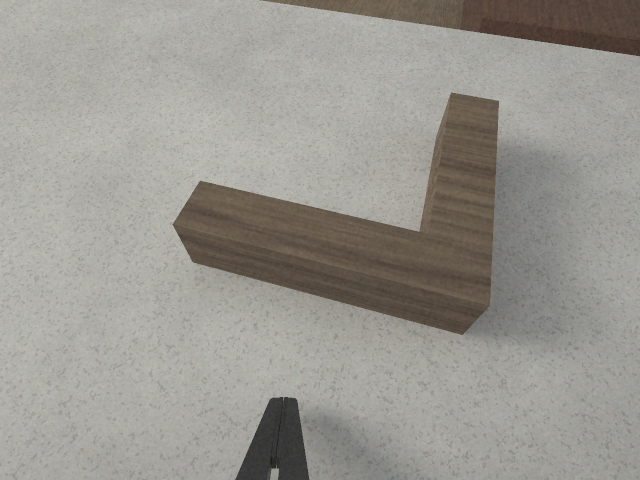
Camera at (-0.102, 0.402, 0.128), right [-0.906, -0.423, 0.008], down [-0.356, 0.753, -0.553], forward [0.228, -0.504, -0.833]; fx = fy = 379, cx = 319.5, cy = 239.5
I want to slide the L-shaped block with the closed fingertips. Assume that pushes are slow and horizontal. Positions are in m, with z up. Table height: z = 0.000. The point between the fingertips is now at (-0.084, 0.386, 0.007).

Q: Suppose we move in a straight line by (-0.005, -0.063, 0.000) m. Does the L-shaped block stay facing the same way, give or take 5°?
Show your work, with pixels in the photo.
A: The push goes from (283, 402) to (373, 248).
In the photo, it goes mostly up.
The center of mass is at (389, 220). Projected to the push's height, it's at (387, 229).
The push's line passes through the center of mass.
Pushing up, through the center of mass, slides it with almost no turn.
Answer: Yes
